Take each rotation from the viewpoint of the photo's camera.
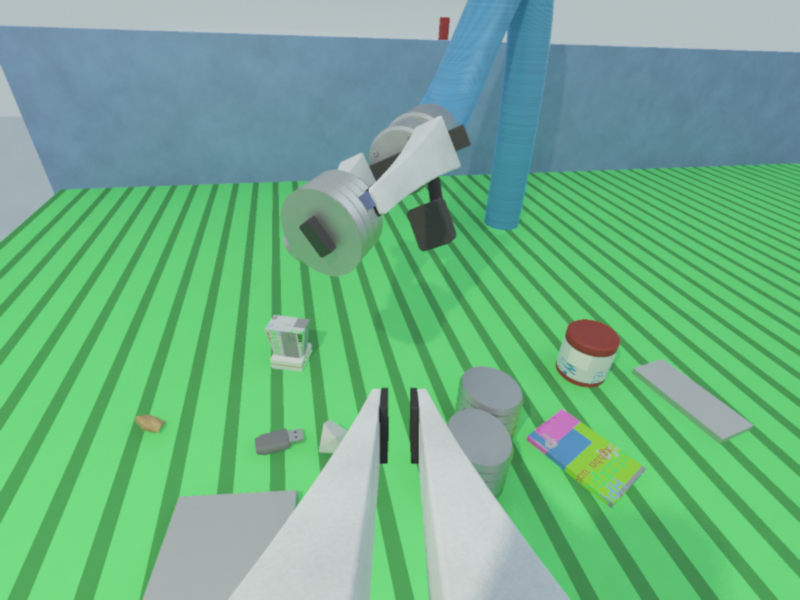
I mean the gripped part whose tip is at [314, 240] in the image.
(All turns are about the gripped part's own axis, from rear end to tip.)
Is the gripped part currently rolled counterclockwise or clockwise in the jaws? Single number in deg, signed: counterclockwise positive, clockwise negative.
8
